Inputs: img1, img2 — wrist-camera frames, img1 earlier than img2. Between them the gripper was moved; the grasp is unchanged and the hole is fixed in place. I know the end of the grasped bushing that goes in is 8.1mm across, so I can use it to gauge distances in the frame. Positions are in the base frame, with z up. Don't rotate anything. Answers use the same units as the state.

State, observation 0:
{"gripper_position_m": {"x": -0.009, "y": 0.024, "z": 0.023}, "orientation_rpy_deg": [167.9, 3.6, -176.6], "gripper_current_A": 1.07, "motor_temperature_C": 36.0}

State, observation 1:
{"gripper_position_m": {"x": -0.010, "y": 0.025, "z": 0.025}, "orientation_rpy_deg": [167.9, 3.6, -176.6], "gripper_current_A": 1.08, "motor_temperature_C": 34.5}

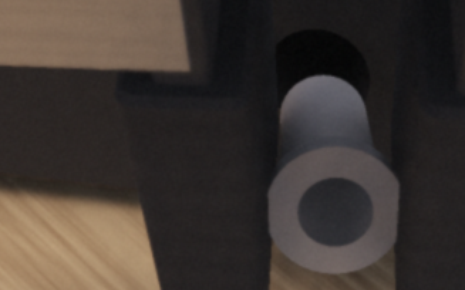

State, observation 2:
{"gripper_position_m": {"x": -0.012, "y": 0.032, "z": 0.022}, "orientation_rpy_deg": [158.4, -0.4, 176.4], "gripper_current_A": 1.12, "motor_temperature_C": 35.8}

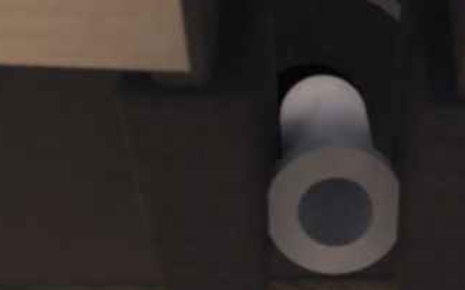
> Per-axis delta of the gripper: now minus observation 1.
{"x": -0.002, "y": 0.007, "z": -0.003}
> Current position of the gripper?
{"x": -0.012, "y": 0.032, "z": 0.022}
